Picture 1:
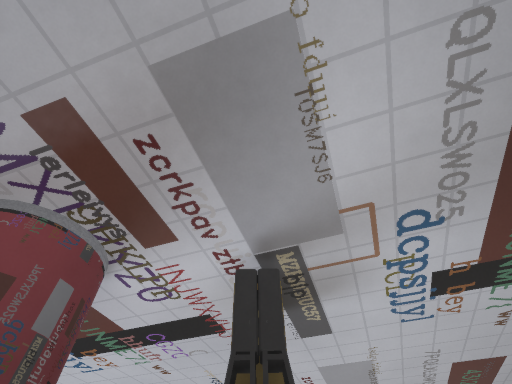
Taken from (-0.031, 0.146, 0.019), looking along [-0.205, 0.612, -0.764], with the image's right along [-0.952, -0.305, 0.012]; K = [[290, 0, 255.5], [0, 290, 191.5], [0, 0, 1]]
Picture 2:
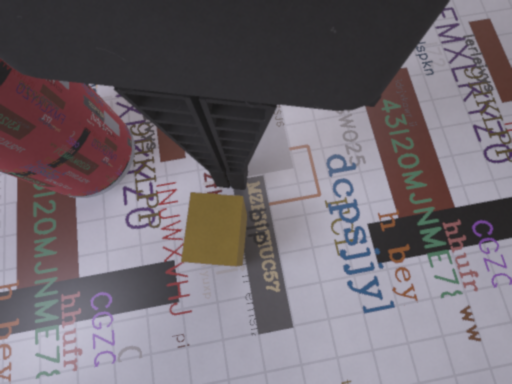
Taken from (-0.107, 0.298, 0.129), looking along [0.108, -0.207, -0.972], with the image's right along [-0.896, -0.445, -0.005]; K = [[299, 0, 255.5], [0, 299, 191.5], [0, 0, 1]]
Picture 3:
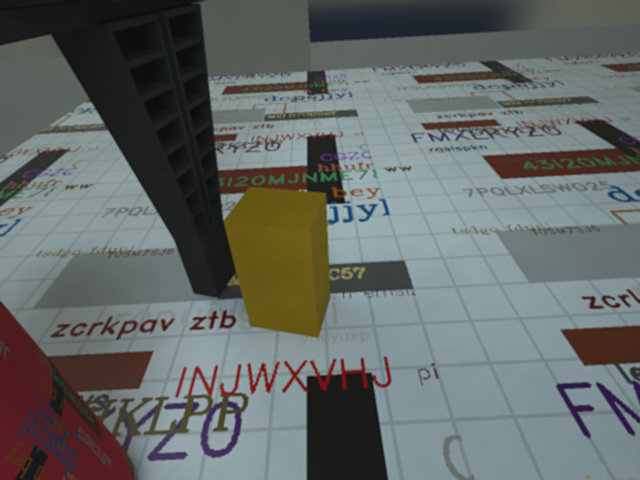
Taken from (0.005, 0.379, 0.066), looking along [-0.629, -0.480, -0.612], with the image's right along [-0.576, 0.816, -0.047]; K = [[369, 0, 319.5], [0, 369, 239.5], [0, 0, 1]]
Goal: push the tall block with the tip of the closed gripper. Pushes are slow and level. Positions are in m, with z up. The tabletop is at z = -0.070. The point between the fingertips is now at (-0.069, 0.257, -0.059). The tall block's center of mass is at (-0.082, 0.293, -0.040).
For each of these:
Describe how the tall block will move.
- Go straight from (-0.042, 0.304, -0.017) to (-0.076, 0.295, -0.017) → It starts to tip over.
